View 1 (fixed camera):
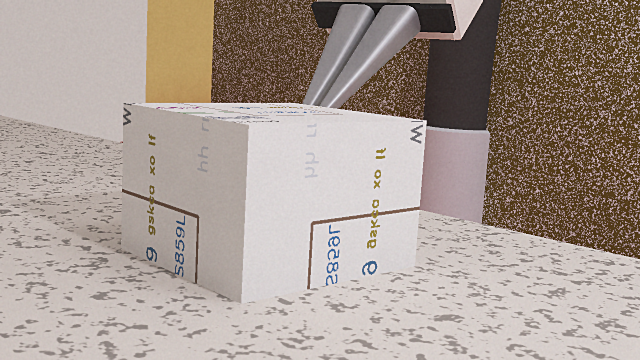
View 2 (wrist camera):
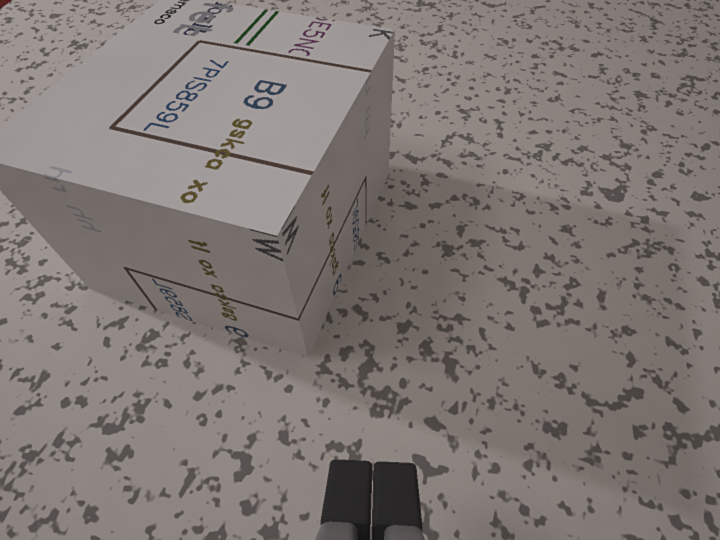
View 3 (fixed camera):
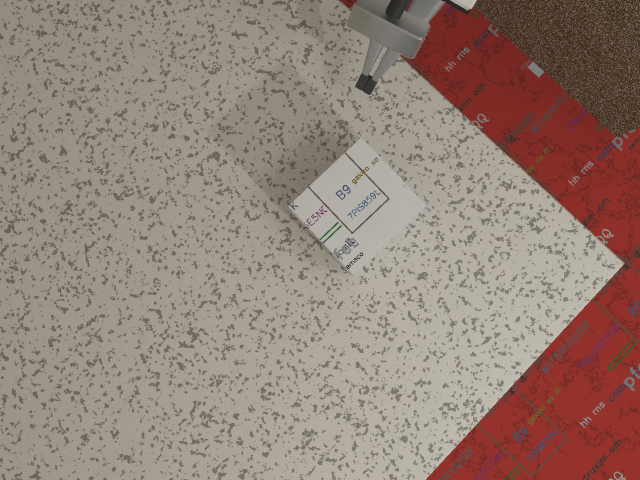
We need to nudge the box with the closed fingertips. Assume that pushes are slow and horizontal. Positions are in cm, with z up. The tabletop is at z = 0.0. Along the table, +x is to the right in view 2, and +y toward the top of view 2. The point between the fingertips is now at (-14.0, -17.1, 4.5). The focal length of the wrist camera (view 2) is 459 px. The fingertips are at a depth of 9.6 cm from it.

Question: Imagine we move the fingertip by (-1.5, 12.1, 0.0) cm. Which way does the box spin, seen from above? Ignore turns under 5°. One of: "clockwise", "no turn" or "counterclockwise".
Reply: counterclockwise

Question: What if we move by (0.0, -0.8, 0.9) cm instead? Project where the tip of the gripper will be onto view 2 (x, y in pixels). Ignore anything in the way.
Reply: (373, 512)

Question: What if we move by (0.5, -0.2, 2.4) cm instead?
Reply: (405, 456)
